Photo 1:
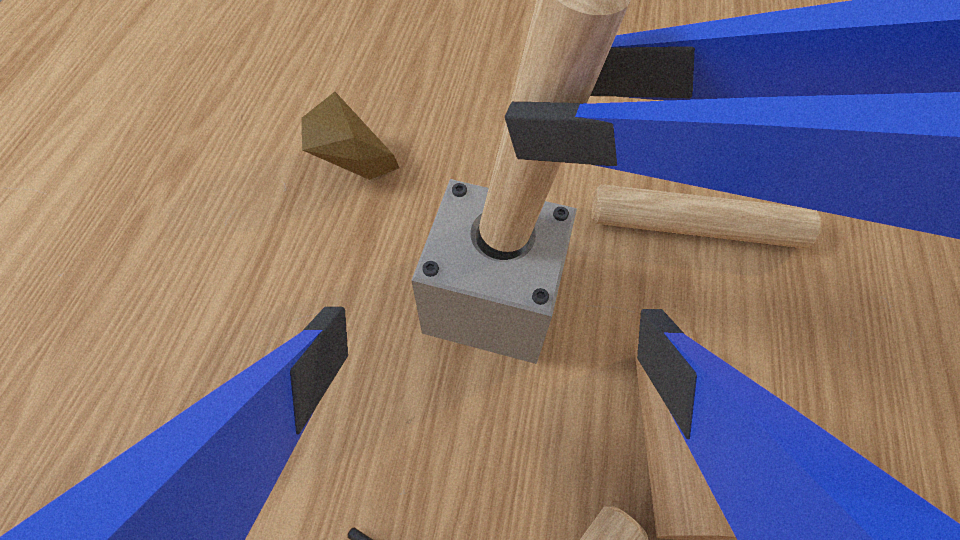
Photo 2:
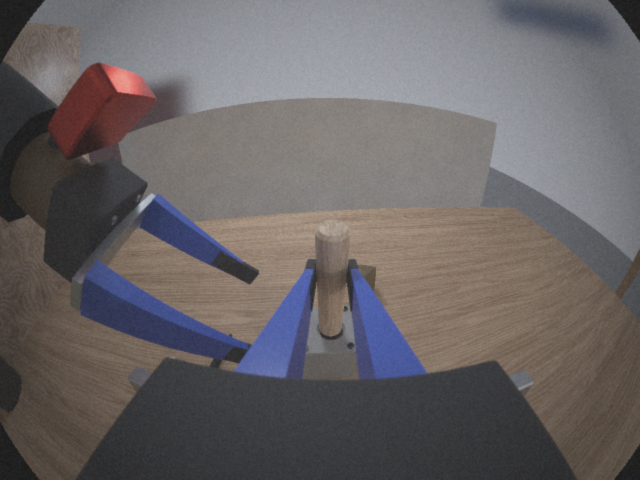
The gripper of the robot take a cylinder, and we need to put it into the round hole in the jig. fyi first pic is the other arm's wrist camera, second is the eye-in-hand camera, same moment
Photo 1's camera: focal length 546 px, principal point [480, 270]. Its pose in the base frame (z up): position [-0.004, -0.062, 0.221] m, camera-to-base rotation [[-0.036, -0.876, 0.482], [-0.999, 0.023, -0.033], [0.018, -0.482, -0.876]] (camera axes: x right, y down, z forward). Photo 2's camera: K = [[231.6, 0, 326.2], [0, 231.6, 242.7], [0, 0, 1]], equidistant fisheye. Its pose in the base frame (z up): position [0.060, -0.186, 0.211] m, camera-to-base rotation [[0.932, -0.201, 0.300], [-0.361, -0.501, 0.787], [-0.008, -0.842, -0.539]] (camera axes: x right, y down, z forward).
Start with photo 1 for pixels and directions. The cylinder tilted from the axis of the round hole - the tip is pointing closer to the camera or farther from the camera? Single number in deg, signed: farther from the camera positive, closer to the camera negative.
1

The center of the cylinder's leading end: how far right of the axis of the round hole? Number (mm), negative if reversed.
0
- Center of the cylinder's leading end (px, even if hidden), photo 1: [504, 231]
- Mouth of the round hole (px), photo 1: [503, 233]
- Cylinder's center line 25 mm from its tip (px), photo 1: [517, 192]
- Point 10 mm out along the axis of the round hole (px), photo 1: [504, 218]
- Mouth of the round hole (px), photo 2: [330, 328]
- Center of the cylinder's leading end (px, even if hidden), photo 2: [330, 327]
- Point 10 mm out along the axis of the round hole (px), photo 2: [331, 321]
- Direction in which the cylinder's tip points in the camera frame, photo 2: [0.00, 0.77, 0.64]
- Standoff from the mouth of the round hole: 2 mm
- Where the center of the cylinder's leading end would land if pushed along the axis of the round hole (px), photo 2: [330, 329]
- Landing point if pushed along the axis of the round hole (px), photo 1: [503, 235]

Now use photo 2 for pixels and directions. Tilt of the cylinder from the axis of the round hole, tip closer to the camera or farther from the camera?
Farther

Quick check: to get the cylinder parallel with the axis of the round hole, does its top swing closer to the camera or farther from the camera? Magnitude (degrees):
7° farther
